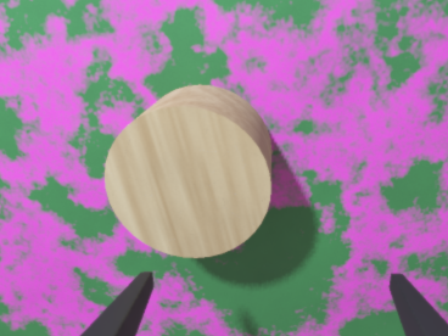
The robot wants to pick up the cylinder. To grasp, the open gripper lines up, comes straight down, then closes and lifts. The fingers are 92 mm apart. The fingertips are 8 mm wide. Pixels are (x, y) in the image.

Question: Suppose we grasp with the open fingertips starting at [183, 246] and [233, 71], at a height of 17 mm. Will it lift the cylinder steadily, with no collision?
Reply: Yes.
